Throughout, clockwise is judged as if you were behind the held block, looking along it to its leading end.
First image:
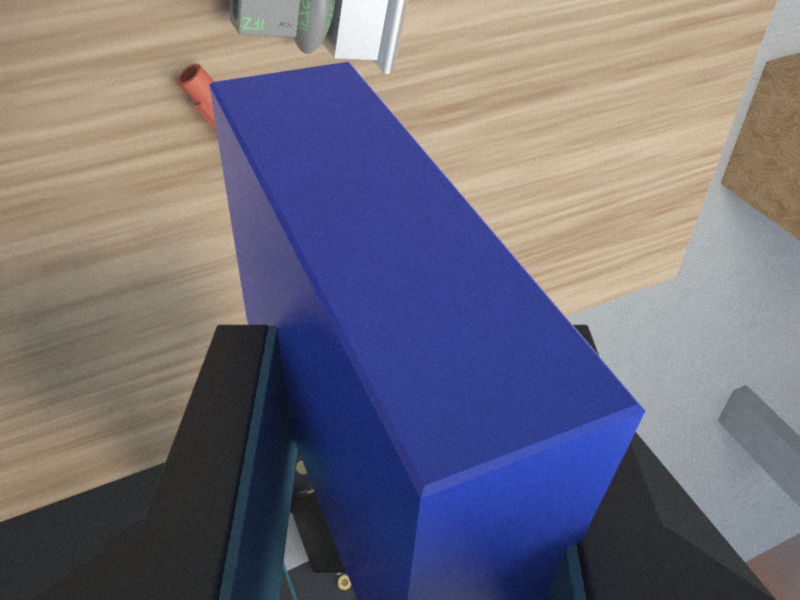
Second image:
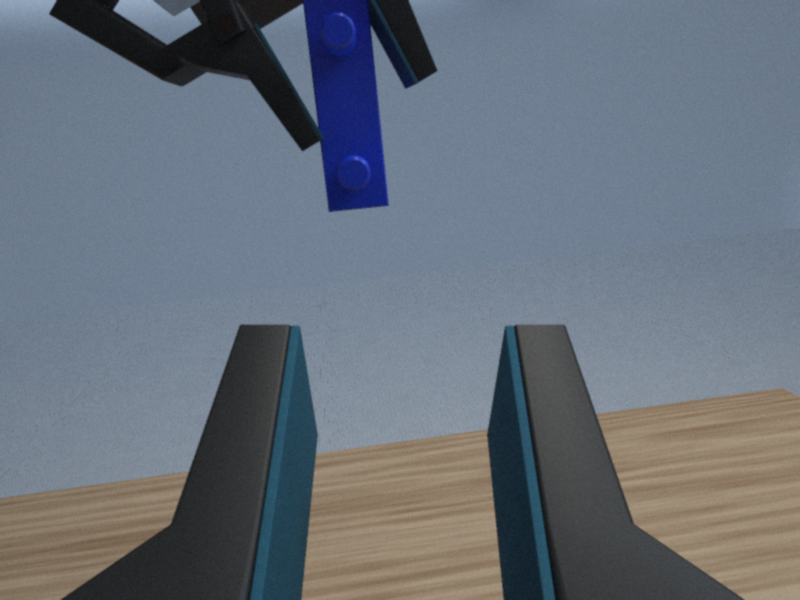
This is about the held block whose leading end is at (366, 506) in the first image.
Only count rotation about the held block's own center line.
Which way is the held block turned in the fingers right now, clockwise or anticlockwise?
anticlockwise

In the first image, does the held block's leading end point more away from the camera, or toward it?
away

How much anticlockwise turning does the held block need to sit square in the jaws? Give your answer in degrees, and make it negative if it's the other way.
-24
